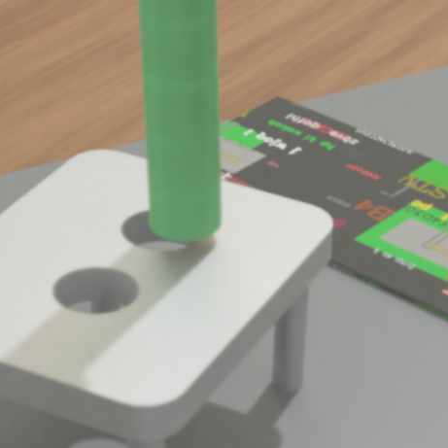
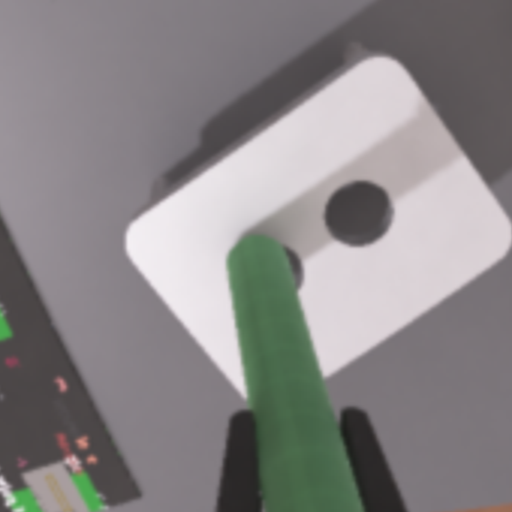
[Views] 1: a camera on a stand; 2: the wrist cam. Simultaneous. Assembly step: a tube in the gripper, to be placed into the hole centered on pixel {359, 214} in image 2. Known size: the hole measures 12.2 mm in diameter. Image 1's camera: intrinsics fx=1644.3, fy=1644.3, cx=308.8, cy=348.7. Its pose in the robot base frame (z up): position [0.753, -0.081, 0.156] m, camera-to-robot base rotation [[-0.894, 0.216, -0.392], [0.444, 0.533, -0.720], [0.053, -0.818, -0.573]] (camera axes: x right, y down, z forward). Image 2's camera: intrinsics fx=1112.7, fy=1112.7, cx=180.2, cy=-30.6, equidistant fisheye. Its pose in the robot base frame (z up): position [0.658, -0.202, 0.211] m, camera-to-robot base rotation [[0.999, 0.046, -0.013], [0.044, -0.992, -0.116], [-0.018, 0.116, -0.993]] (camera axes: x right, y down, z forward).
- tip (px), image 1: (185,222)
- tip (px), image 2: (256,263)
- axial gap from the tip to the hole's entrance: 2 mm

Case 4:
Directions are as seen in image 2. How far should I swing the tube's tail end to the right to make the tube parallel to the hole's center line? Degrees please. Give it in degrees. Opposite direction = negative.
-2.0

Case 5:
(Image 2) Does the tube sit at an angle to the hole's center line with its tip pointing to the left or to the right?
left

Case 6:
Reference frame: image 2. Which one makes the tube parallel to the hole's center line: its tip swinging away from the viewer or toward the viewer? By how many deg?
away, 1.4°
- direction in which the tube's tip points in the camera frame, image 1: [-0.01, 0.82, 0.58]
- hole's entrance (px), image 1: (95,290)
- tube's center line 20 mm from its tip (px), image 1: (181,98)
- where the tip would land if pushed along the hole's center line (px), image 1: (185,236)
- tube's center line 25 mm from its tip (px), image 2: (271,326)

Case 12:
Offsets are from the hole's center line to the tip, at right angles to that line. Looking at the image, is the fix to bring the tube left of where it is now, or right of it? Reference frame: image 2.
The fix is to bring it right.

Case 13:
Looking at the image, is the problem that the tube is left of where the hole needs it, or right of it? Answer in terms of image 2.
It's left of it.
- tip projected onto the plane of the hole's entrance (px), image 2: (256,258)
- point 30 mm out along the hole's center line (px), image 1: (90,94)

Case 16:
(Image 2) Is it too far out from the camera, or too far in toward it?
Too far out from the camera, 3 mm.

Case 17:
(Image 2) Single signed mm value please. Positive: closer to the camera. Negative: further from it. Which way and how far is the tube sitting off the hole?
-3
